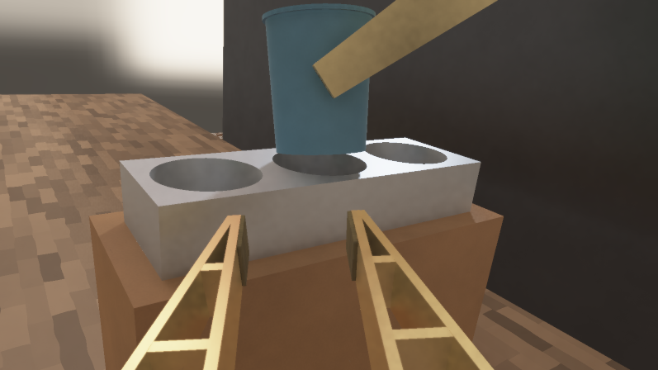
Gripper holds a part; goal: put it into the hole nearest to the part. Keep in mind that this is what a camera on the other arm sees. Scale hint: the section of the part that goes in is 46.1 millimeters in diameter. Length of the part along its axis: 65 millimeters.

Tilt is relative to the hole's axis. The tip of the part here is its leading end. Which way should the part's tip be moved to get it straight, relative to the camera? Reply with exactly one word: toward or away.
away

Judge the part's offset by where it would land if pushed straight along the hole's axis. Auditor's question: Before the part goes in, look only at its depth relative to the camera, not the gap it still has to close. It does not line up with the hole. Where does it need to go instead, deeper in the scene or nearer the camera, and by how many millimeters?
Deeper in the scene, 3 mm

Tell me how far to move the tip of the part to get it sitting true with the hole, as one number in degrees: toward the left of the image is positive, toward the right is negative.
6.0°

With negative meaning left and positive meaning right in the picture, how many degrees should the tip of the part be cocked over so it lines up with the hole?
-6.0°

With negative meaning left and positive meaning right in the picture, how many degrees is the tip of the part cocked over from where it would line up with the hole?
6.0°
